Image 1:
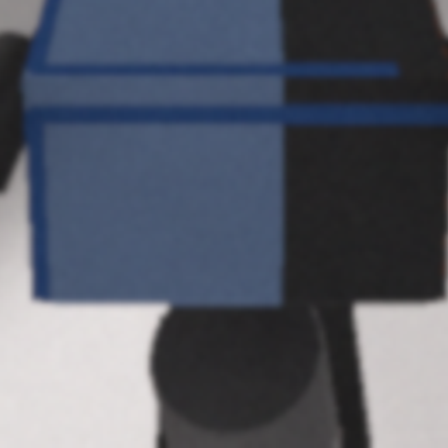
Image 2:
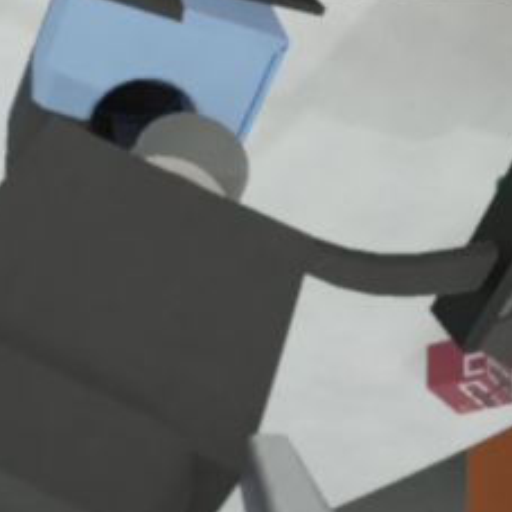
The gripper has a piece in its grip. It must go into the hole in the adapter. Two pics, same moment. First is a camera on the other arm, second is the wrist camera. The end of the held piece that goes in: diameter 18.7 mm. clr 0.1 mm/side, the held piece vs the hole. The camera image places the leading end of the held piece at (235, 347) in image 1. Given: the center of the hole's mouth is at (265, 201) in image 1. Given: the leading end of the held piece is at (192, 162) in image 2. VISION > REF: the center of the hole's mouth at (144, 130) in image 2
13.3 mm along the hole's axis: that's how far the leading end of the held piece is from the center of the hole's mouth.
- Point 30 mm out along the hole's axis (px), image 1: (264, 438)
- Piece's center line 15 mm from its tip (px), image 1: (251, 425)
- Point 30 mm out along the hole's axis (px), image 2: (160, 226)
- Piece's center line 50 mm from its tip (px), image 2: (94, 354)
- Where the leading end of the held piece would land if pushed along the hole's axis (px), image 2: (183, 124)
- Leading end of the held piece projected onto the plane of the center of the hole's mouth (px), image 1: (235, 236)
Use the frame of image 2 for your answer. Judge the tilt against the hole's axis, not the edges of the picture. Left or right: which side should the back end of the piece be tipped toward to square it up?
Right
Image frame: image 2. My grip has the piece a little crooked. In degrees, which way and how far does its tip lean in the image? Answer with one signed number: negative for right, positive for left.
-20°
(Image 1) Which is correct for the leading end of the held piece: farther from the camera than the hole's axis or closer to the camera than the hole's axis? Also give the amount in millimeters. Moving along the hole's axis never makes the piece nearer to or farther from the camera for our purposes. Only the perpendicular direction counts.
Closer, 5.8 mm
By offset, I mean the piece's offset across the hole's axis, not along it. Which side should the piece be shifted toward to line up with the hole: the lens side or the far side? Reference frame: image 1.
the far side
